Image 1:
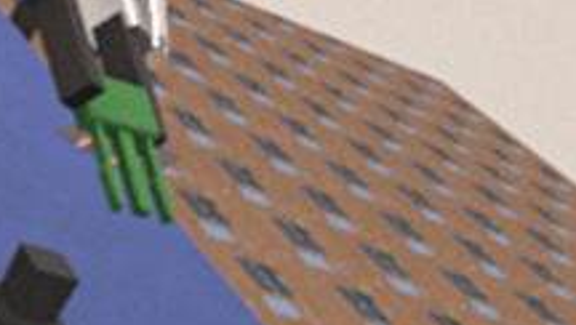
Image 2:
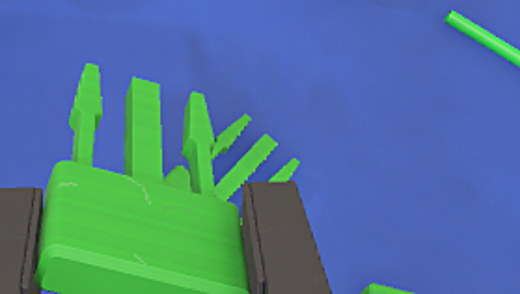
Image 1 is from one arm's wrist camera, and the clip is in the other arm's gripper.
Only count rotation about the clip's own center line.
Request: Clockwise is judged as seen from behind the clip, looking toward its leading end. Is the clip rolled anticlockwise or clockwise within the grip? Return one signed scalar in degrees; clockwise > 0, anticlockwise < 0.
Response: +18
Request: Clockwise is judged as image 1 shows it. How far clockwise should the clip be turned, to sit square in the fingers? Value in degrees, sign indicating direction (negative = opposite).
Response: +18
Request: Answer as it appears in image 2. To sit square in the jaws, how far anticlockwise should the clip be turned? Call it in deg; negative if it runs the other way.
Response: +18
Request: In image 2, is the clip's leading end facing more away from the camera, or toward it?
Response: Away
